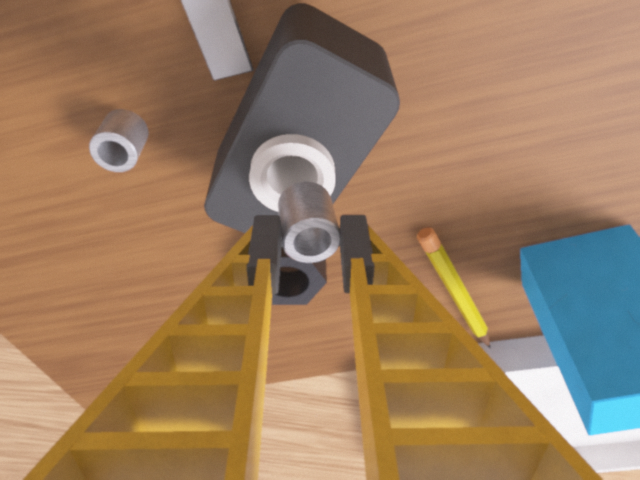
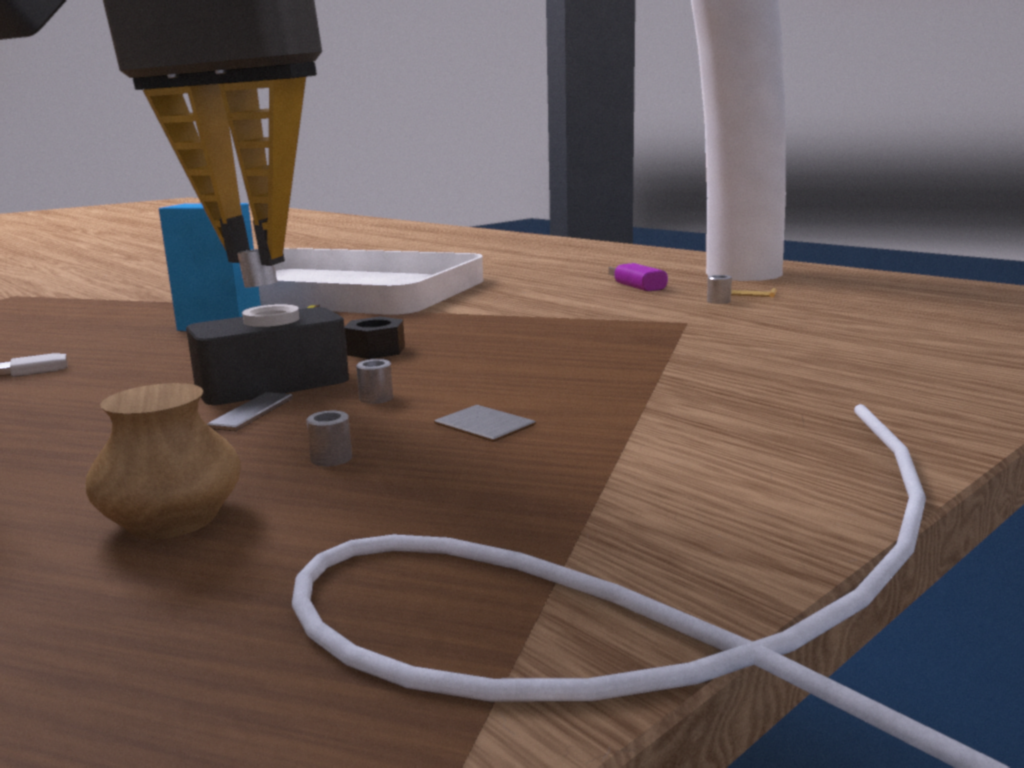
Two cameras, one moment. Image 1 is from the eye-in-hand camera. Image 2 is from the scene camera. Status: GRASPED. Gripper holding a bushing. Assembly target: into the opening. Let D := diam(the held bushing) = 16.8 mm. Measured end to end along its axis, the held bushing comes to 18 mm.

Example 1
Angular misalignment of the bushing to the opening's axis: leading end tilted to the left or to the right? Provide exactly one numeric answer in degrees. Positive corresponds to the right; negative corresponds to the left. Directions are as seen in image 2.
+5

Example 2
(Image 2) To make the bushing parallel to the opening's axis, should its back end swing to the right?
yes

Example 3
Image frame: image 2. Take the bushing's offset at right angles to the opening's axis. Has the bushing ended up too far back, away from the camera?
Yes

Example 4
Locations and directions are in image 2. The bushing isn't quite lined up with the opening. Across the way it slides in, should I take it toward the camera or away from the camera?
toward

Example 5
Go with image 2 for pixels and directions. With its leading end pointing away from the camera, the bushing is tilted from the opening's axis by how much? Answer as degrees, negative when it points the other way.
-5

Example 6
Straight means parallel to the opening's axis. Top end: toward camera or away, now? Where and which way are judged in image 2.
away
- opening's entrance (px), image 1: [292, 180]
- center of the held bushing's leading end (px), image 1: [304, 204]
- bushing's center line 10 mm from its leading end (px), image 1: [308, 224]
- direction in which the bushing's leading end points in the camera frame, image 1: [-0.15, -0.66, 0.74]
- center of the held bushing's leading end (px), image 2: [261, 284]
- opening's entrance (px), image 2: [270, 310]
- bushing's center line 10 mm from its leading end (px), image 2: [257, 265]
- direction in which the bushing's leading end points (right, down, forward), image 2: [0.14, 0.96, 0.23]
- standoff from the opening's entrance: 13.4 mm
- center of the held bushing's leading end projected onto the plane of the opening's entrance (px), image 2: [264, 309]
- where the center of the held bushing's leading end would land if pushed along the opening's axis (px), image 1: [304, 179]
